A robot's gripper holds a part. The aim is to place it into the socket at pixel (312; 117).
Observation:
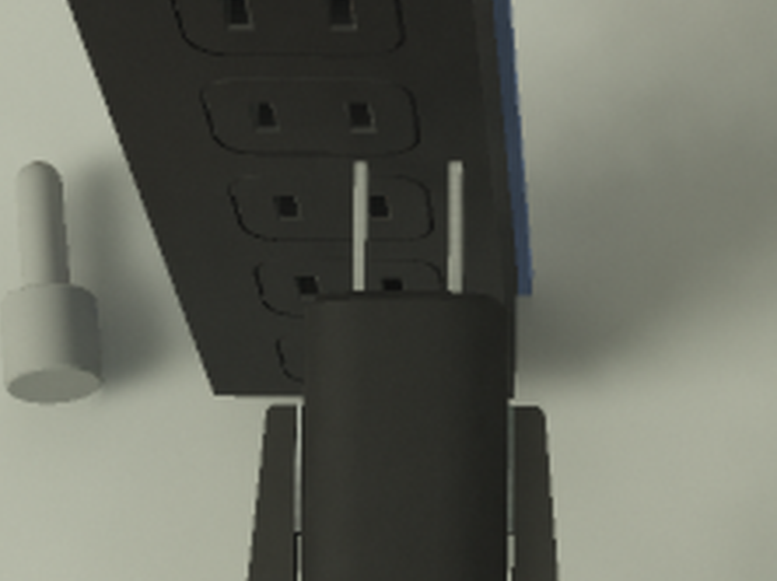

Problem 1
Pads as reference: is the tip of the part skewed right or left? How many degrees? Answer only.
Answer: 0°

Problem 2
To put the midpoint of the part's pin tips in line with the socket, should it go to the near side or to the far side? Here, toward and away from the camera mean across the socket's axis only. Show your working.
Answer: Tip at (409, 164), socket at (312, 117)
Gap along the axis ≈ 1.8 mm
Pushed straight in, it lands at (410, 152)
Its miss has a component of 29.5 px to the far side
Scale that way ≈ 3.33 px/mm
Offset = 29.5 / 3.33 = 8.9 mm
=> Near side

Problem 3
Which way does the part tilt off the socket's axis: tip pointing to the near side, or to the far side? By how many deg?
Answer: Near side, 14°

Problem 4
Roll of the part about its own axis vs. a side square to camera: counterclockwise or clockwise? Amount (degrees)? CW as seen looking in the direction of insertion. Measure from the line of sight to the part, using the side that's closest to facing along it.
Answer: Counterclockwise, 5°

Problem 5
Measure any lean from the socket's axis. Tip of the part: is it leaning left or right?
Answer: Left.

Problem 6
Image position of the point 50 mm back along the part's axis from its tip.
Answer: (405, 536)

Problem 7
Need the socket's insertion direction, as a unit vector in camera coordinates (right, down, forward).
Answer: [0.02, -0.94, 0.33]

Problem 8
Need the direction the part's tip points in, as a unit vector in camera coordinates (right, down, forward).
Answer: [0.01, -1.00, 0.09]

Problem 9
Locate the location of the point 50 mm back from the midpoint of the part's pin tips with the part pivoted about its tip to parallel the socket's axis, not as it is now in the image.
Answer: (396, 517)

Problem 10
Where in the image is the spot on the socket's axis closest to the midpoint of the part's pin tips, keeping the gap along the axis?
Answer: (311, 130)

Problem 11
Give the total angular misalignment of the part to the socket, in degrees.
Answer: 14°
